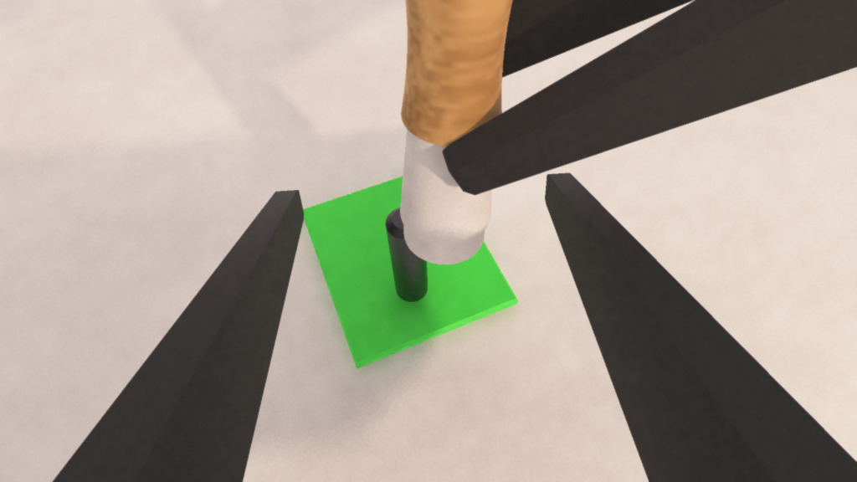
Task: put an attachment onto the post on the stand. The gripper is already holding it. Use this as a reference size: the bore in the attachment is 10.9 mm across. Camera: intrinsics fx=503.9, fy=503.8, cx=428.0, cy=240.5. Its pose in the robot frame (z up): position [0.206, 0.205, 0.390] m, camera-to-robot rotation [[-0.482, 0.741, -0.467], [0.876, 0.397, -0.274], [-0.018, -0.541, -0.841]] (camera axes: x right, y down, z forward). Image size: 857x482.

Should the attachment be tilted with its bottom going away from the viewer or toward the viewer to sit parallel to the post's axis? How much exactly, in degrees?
away, 6 deg

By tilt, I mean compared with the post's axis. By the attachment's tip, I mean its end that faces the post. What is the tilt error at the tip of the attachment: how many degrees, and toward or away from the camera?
6° toward the camera

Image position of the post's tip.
(404, 218)

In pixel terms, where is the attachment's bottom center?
(444, 233)

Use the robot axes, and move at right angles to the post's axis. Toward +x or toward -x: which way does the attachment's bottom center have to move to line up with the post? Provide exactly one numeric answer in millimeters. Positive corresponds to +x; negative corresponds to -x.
-0.1

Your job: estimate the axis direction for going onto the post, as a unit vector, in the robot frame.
[0.00, 0.00, -1.00]

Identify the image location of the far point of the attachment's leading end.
(441, 204)

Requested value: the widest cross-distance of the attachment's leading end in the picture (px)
80 px

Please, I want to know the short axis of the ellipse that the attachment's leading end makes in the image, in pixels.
61 px

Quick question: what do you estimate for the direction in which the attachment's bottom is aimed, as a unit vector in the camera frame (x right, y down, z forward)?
[-0.02, 0.63, 0.77]

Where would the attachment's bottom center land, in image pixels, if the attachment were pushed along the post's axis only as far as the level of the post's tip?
(443, 236)

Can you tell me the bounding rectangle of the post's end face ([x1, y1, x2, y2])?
[392, 208, 417, 229]

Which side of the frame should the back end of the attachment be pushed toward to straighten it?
Left

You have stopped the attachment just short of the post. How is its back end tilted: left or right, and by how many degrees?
Right, 2°

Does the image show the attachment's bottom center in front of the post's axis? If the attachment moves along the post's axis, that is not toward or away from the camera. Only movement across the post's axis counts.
yes

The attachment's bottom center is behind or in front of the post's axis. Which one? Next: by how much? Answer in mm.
in front, 5.9 mm

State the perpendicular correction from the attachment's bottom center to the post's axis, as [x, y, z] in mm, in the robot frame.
[-0.1, -11.3, 0.0]

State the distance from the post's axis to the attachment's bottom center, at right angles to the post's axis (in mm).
11.3 mm
